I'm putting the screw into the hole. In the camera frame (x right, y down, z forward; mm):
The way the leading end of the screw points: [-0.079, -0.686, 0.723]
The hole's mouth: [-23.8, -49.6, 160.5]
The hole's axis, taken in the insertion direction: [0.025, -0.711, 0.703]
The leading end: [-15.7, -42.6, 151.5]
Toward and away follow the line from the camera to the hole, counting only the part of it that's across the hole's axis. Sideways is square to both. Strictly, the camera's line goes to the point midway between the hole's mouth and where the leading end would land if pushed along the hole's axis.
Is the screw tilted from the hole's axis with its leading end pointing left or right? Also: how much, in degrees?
left, 5°

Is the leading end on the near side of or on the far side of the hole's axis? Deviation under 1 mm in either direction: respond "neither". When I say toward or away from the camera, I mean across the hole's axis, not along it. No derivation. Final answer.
near side

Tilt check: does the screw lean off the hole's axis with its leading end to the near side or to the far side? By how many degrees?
far side, 3°

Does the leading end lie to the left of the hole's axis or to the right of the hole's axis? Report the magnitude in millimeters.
right, 7.6 mm
